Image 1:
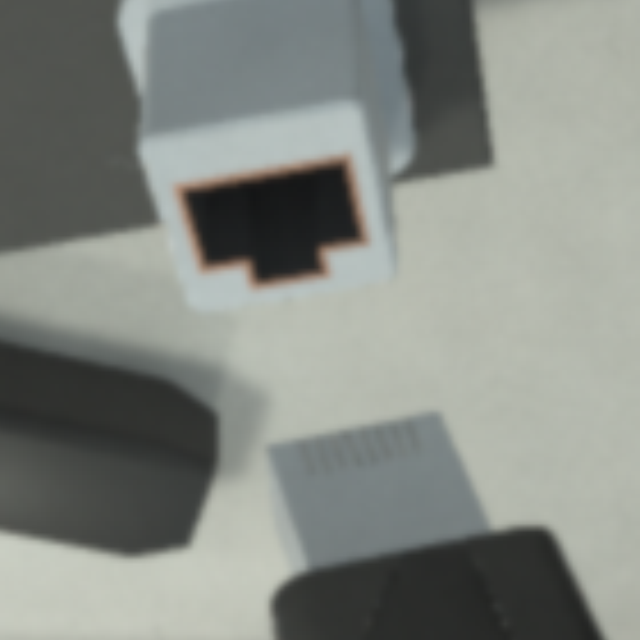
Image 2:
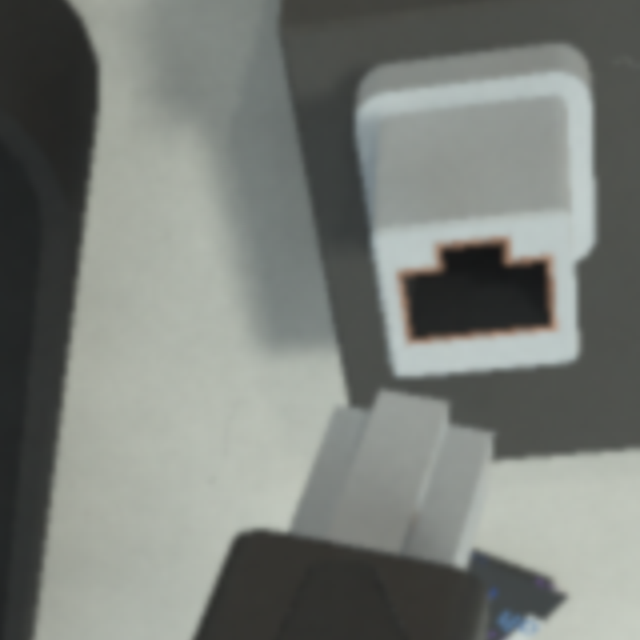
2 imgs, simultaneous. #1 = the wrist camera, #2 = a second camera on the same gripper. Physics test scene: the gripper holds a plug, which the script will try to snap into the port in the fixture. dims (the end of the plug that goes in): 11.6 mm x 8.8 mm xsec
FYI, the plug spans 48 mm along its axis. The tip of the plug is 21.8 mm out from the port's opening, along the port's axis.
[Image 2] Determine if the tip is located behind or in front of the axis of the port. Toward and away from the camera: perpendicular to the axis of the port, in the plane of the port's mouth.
In front
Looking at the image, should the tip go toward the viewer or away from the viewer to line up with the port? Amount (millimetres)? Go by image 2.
Away, 4 mm
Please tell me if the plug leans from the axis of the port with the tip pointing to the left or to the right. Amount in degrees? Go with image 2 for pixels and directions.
Right, 13 degrees
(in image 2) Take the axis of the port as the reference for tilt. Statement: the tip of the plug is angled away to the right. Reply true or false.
true
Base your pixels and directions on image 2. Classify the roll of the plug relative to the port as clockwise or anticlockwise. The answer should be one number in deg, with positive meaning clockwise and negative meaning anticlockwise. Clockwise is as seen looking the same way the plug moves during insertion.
8
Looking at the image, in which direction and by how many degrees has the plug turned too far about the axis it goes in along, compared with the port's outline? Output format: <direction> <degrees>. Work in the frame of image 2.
clockwise 8
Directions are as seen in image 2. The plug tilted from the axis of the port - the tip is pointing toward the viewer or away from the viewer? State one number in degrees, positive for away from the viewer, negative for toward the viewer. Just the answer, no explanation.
-2
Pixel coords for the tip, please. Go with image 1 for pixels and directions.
(354, 464)
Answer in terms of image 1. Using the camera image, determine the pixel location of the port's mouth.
(273, 215)
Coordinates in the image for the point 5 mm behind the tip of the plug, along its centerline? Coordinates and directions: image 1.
(373, 513)
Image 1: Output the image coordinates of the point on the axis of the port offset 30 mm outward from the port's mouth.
(277, 514)
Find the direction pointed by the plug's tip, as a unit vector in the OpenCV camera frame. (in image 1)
[-0.25, -0.75, 0.62]
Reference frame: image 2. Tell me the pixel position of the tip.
(413, 448)
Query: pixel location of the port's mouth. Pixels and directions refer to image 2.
(477, 300)
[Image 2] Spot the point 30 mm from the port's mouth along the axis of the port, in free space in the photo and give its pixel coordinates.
(476, 569)
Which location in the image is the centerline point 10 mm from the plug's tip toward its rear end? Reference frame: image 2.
(379, 550)
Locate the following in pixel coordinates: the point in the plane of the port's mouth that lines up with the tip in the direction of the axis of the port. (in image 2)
(420, 260)
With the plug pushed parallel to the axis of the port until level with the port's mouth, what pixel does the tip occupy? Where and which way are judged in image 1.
(344, 257)
